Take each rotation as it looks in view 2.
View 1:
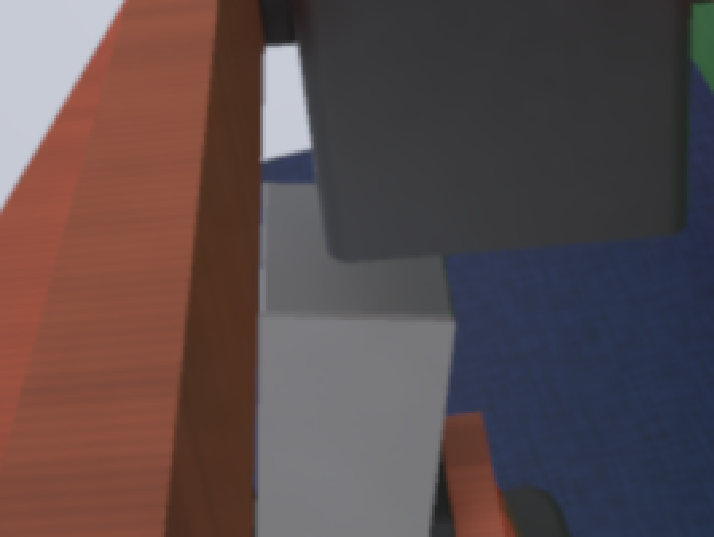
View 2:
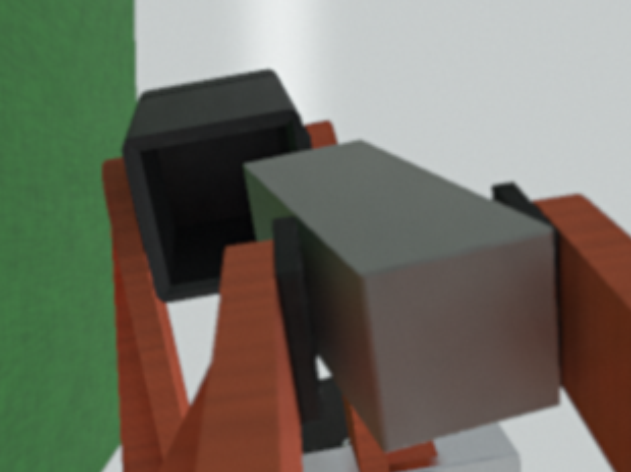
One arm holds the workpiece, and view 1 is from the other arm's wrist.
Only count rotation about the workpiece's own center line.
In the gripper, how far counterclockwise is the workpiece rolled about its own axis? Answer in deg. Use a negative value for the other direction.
0.5
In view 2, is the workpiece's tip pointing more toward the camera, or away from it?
away
